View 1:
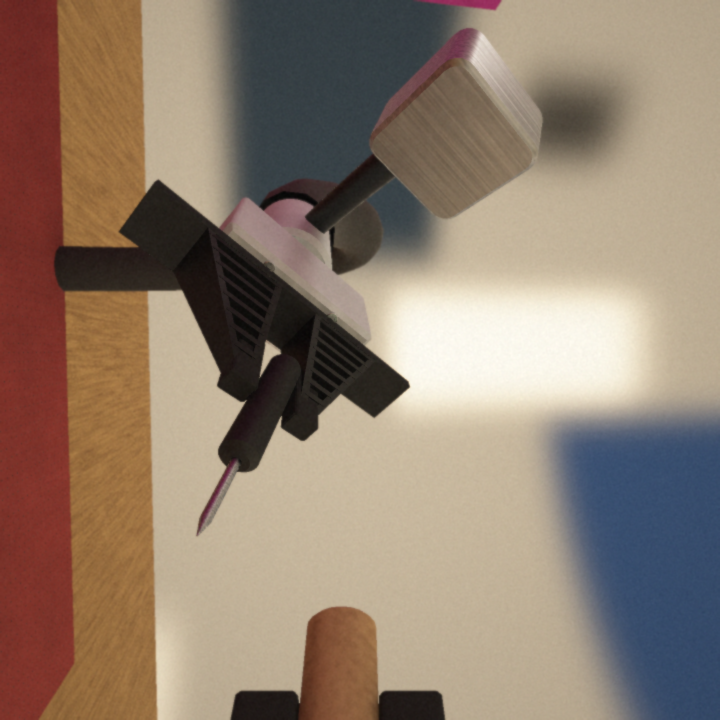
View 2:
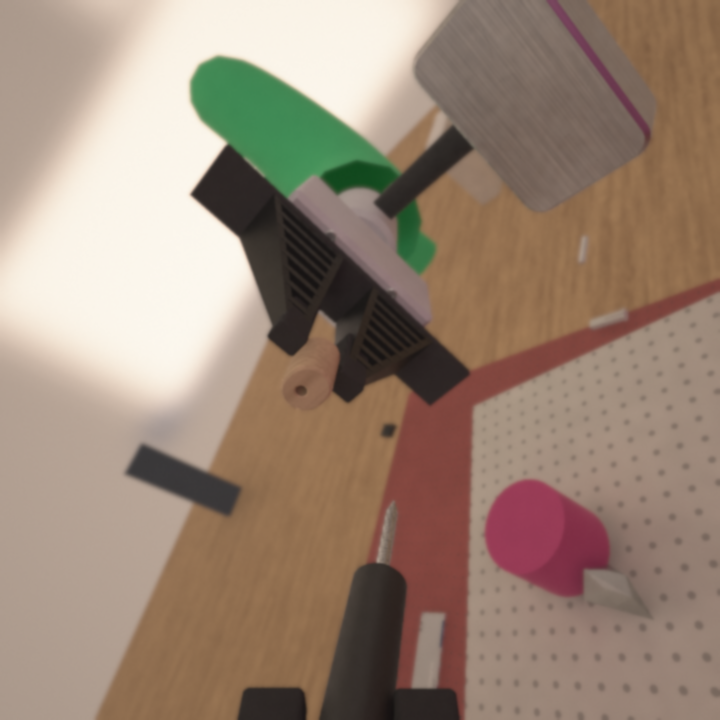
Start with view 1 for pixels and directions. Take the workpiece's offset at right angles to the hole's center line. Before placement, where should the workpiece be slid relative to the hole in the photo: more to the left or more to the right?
It should be slid more to the right.
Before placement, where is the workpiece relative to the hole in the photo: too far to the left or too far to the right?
It's too far to the left.
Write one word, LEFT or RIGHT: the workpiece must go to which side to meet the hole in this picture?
RIGHT
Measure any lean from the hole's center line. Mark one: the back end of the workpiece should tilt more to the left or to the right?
left
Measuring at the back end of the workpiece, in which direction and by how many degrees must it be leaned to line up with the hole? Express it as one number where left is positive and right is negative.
+7.7°
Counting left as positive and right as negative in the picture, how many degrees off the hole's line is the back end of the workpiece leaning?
-7.7°
